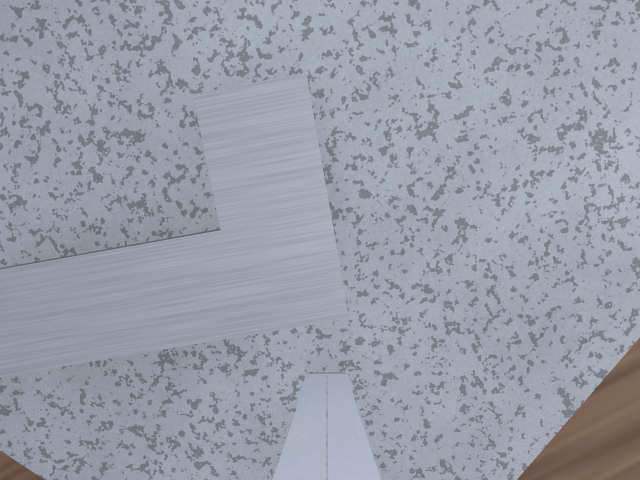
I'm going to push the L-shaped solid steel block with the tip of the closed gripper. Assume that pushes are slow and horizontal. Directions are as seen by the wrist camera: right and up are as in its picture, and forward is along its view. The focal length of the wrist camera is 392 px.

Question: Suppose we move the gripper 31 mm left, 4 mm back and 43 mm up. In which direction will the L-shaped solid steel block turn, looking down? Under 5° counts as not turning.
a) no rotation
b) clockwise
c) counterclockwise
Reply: c

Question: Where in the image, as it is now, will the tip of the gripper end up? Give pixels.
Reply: [196, 207]

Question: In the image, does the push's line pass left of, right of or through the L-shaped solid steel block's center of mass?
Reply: Right of it

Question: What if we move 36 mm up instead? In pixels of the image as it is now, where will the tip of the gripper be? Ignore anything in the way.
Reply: [326, 235]

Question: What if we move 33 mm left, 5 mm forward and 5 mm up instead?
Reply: [198, 354]

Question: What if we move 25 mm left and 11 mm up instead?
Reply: [224, 337]
